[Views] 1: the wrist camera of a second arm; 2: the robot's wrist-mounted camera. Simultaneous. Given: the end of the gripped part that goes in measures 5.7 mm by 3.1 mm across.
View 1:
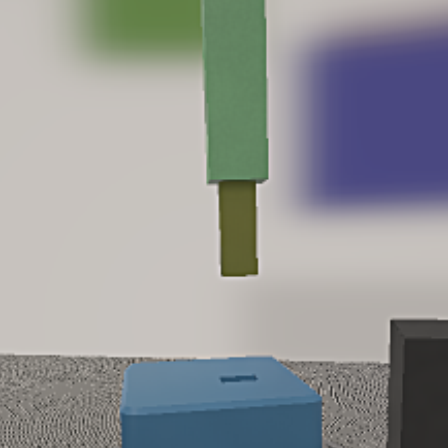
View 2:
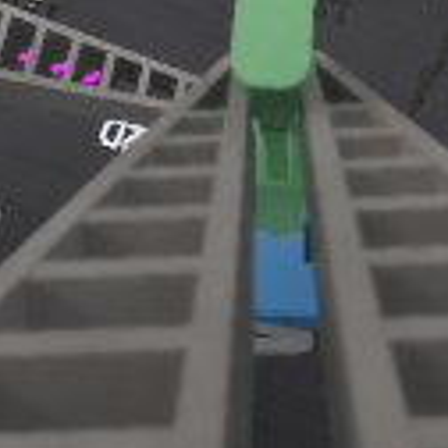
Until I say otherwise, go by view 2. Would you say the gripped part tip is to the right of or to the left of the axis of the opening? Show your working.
Tip at (282, 217), opening at (315, 242)
Gap along the axis ≈ 18.4 mm
Pushed straight in, it lands at (283, 239)
Its miss has a component of 32.2 px to the left
Scale that way ≈ 5.88 px/mm
Offset = 32.2 / 5.88 = 5.5 mm
So: Left
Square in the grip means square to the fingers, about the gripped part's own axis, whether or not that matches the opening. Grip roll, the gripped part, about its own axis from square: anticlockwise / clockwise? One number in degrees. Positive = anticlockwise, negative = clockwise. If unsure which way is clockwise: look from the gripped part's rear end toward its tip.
-7
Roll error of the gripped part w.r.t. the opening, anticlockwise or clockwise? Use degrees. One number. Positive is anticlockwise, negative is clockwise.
-4
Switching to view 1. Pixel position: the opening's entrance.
(238, 378)
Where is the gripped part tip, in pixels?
(239, 275)
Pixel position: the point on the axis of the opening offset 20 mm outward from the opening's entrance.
(235, 264)
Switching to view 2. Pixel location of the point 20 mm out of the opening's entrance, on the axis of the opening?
(318, 219)
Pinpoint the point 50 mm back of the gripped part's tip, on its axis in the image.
(278, 127)
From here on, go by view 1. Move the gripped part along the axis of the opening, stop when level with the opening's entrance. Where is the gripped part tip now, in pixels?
(241, 386)
